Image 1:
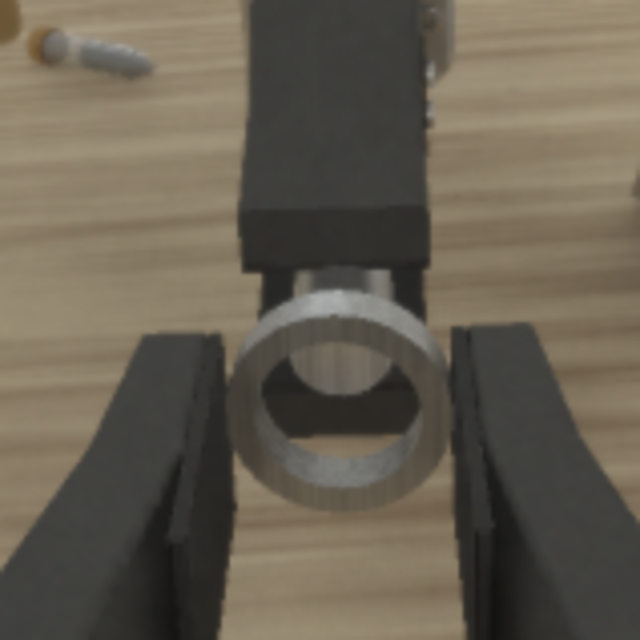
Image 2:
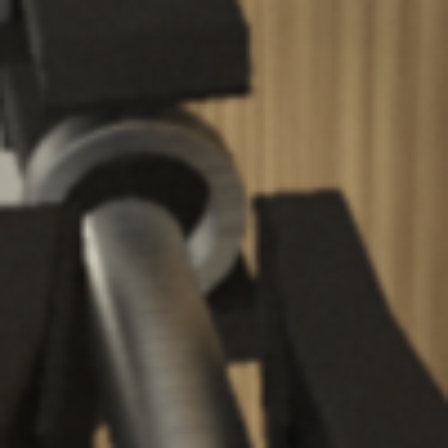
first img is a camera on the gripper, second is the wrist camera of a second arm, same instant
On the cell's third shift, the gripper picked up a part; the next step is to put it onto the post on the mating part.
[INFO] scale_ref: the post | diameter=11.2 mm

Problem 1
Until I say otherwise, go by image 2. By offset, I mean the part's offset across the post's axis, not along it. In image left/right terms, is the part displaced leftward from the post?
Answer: No
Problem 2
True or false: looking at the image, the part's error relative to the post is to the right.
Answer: True
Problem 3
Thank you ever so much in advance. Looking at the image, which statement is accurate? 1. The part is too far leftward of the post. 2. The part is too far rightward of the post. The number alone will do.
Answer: 2
